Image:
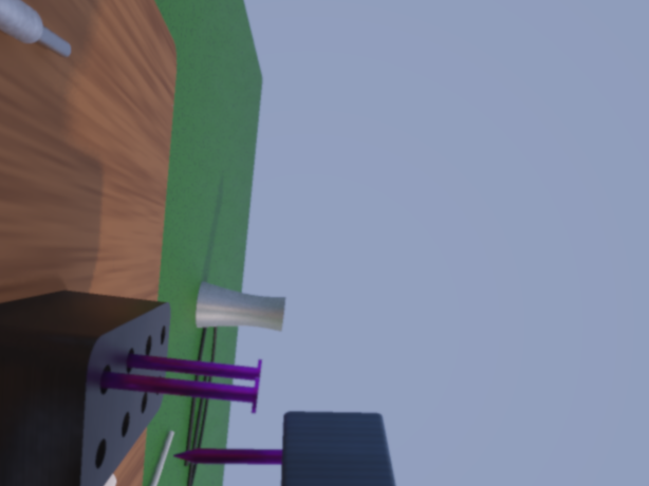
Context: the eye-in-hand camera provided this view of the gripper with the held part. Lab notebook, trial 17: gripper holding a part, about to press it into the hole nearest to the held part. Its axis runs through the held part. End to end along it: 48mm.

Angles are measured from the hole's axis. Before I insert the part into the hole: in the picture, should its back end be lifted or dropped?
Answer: Dropped
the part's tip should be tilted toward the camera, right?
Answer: yes
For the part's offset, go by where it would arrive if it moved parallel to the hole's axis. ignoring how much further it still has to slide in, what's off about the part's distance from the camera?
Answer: it's too far
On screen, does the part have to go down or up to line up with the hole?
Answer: Down
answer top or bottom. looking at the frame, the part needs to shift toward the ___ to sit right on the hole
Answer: bottom
